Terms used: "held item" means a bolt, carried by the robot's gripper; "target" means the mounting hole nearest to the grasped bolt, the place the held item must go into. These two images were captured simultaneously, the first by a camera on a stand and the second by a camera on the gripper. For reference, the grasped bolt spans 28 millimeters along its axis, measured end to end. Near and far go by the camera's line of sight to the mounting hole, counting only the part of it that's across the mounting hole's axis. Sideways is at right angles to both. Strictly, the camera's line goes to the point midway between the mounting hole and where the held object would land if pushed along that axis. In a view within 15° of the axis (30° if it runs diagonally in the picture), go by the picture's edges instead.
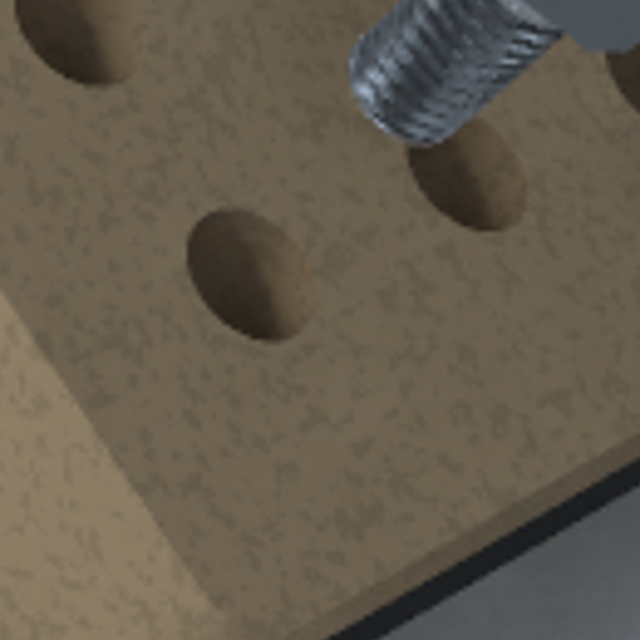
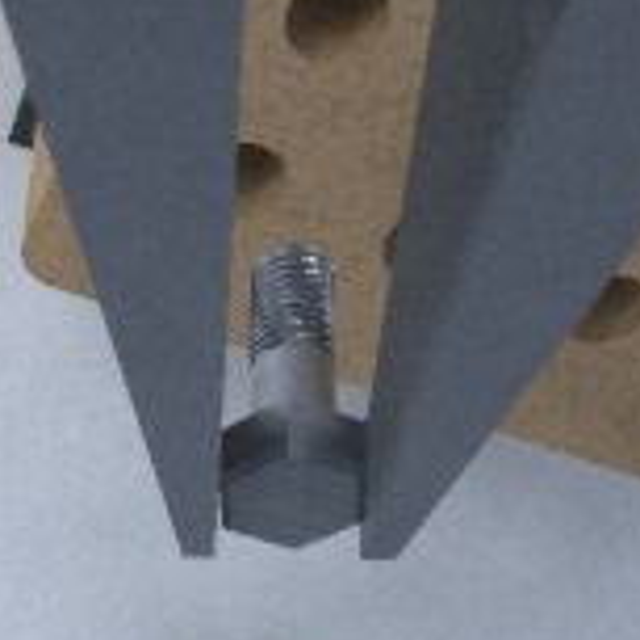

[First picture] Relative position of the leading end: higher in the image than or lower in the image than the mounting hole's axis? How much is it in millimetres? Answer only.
Higher, 2 mm
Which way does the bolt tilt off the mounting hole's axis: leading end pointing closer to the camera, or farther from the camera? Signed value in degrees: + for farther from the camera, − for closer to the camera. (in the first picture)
0
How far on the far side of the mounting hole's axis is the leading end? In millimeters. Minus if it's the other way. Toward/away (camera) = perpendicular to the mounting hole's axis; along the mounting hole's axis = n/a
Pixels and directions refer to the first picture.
5
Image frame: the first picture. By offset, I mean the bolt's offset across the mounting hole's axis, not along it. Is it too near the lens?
No
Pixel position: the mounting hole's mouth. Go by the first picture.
(252, 274)
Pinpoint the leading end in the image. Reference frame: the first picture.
(400, 92)
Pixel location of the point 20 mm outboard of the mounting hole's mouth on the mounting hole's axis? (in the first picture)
(441, 106)
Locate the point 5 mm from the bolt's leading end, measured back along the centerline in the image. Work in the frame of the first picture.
(450, 47)
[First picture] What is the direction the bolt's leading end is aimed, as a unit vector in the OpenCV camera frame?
[-0.37, 0.41, 0.83]
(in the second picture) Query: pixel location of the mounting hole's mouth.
(241, 182)
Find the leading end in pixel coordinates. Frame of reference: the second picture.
(292, 274)
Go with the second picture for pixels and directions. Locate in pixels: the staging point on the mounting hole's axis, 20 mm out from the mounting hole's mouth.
(237, 326)
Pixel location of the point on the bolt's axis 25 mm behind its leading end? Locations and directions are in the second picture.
(292, 477)
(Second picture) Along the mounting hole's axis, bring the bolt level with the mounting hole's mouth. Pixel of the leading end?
(292, 171)
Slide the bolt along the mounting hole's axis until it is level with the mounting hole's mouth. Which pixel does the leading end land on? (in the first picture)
(266, 213)
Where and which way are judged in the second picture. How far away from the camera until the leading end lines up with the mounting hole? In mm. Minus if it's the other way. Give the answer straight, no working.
1
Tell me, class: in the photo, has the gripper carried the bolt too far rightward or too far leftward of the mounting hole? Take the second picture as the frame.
It has carried it too far rightward.
